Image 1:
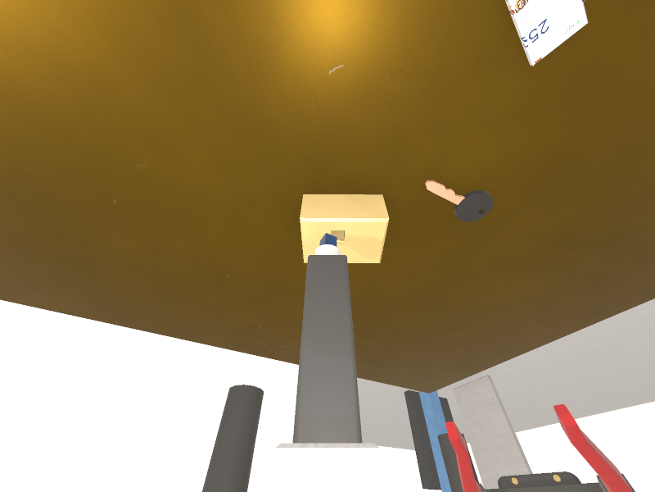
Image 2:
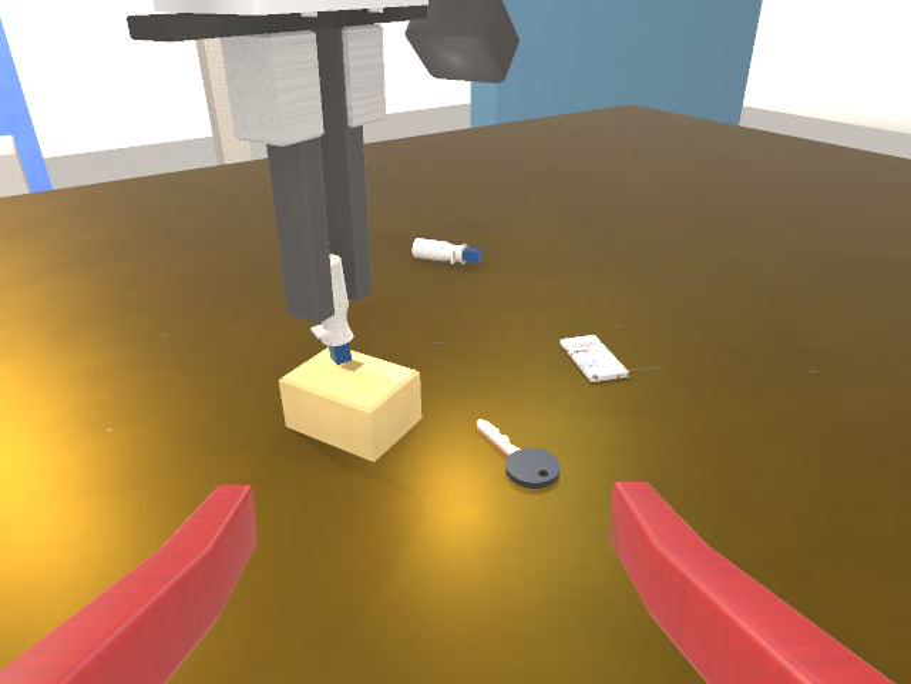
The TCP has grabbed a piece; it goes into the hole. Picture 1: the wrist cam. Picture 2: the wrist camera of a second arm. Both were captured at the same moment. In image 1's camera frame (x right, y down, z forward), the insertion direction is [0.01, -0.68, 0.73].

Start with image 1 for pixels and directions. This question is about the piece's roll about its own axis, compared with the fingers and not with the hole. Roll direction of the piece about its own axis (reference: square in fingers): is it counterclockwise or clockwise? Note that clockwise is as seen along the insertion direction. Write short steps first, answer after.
Across its tip, its midline runs from [322, 236] to [334, 240]
Square in the fingers, that would run from [322, 238] to [334, 238]
So it's rolled about 28° clockwise
So: Clockwise
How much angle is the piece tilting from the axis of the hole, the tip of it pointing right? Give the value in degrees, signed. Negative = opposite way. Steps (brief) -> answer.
Tip at [328, 238]
10 mm back along its center line: [327, 251]
If it were straight, that would be at [328, 250]
The difference has a component of 0.6 px left
At about 1.86 px/mm, that's 0.6 / 1.86 = 0.3 mm
Its rear end leans asin(0.3 / 10) = 2° that way, so its tip points right
So: 2
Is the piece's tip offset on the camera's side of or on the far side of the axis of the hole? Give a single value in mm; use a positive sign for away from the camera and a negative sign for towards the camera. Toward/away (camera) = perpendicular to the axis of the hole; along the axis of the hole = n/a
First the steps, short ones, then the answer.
Image 1: tip at [328, 238], hole at [337, 236]
Image 2: tip at [341, 359], hole at [352, 365]
Let g be the gap along the axis, d the offset away from image 1's camera, and s the offset to the right in image 1
s ≈ -5.3 mm
In image 1 it looks 1.3 mm out along the axis: 0.65 g + 0.76 d + 0.02 s = 1.3
In image 2 it looks 2.9 mm out along the axis: 0.86 g - 0.39 d - 0.32 s = 2.9
Solving: g = 1.6 mm, d = 0.5 mm
So: 0.5
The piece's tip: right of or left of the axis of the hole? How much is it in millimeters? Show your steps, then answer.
Tip at [328, 238], hole at [337, 236]
Gap along the axis ≈ 1.6 mm
Pushed straight in, it lands at [328, 236]
Its miss has a component of 9.3 px left
Scale that way ≈ 1.75 px/mm
Offset = 9.3 / 1.75 = 5.3 mm
So: 5.3 mm left
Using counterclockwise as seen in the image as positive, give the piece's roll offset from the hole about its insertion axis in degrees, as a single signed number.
-28
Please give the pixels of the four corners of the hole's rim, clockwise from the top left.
[331, 230], [344, 230], [344, 241], [330, 241]
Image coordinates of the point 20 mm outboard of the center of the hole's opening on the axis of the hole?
[338, 261]
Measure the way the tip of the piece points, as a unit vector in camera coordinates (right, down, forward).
[0.04, -0.72, 0.69]
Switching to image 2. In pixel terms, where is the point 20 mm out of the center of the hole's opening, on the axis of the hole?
[348, 324]
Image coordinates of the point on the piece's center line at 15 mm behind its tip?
[336, 329]
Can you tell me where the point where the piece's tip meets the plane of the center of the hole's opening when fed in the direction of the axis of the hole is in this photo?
[341, 362]
